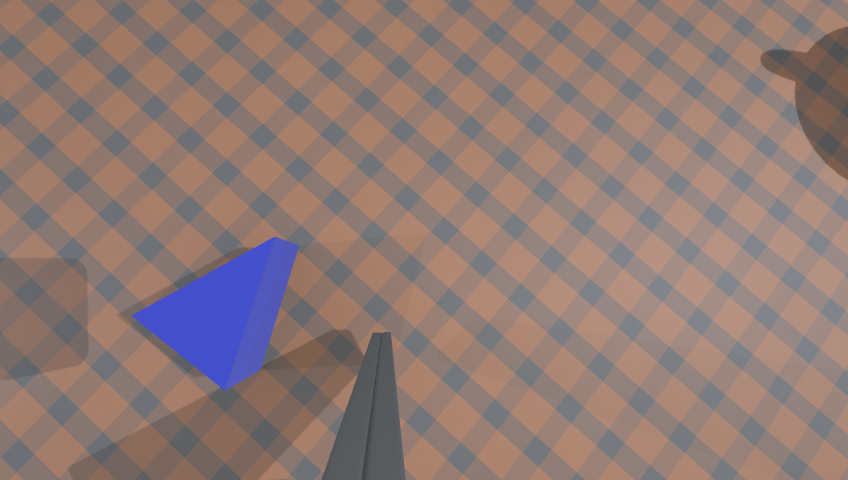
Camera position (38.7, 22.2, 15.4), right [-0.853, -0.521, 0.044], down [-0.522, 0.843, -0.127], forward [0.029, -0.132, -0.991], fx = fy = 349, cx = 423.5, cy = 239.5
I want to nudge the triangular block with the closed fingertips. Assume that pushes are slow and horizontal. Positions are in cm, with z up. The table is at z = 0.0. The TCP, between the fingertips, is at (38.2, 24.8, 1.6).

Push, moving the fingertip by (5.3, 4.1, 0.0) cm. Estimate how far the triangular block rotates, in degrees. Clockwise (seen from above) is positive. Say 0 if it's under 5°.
41
